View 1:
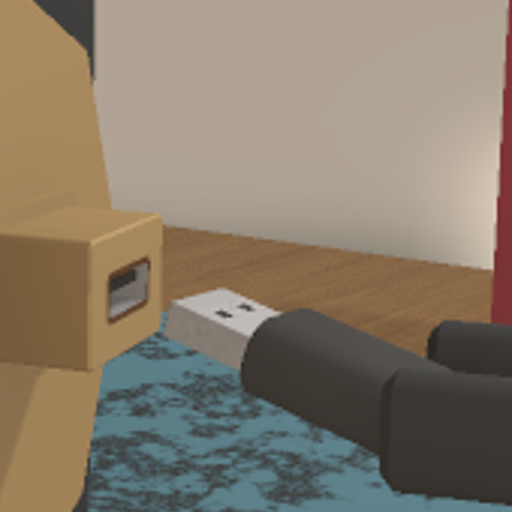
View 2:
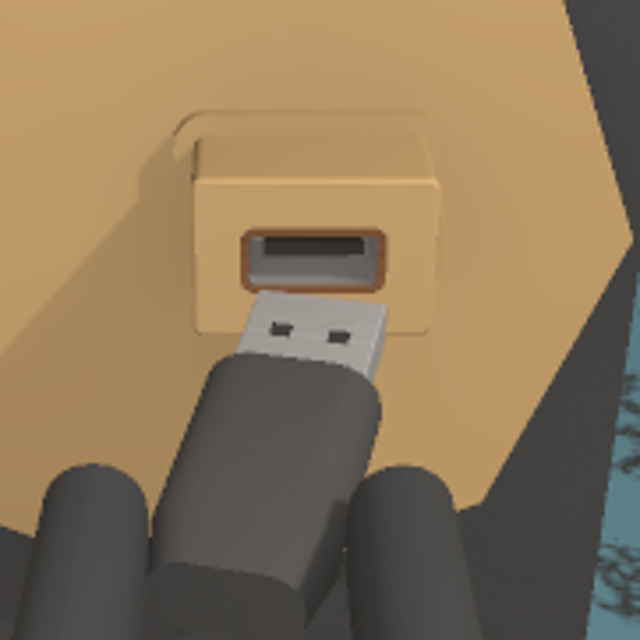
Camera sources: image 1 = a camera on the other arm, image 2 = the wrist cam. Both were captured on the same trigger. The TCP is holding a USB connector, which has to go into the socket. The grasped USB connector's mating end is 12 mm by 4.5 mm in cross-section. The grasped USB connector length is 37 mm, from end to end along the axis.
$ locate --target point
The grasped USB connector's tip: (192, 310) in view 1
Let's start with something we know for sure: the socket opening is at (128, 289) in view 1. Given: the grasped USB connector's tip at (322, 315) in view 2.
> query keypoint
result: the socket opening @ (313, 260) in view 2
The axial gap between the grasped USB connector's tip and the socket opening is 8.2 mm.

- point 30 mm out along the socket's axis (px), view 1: (366, 313)
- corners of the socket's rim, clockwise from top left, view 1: (109, 279), (147, 261), (146, 298), (109, 318)
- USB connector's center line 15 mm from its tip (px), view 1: (295, 357)
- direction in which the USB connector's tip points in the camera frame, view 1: [-0.80, -0.33, 0.50]
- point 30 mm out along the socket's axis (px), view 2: (326, 402)
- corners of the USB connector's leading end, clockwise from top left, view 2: (259, 287), (387, 303), (385, 342), (259, 326)
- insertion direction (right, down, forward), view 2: [0.02, -0.55, 0.83]
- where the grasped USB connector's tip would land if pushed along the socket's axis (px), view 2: (319, 280)
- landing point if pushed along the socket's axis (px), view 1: (130, 304)

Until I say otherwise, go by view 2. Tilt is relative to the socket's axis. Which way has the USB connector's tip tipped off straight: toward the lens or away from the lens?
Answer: Toward the lens, by 12°.

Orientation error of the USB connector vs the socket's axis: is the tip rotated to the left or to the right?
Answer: right

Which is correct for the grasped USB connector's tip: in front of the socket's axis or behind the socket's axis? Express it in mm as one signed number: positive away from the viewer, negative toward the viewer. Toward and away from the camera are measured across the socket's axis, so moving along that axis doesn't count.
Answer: 2.1

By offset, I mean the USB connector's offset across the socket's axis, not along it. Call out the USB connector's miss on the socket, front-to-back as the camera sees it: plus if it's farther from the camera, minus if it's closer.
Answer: +2.1 mm

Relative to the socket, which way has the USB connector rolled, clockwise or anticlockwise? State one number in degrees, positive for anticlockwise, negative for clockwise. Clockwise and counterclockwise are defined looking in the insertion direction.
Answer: 0

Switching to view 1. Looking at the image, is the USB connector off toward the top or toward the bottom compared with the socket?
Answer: It's off toward the bottom of the image.

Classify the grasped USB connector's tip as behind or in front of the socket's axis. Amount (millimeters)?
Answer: 1.0 mm behind

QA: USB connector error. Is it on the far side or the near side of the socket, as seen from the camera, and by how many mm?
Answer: Far side, 1.0 mm
